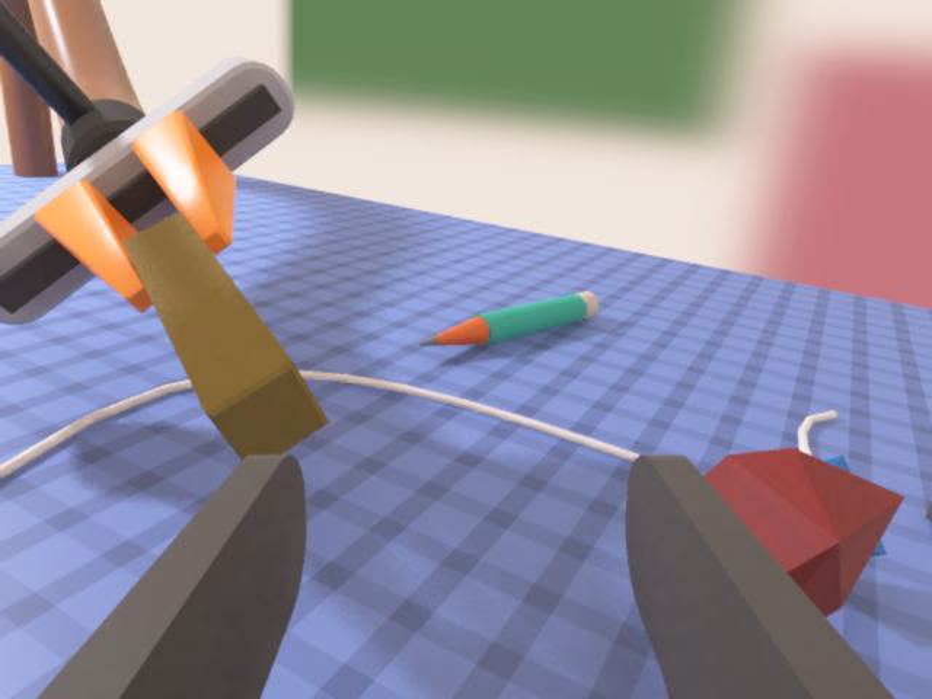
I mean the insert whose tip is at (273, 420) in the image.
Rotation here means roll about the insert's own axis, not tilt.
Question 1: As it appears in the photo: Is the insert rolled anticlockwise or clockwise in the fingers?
Clockwise

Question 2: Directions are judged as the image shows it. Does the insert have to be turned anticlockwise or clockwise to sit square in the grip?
Anticlockwise

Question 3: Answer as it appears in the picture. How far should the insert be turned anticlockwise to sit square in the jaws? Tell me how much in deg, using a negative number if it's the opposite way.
10.1

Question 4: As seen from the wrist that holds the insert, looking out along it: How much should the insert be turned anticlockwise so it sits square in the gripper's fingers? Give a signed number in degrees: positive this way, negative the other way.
-10.1
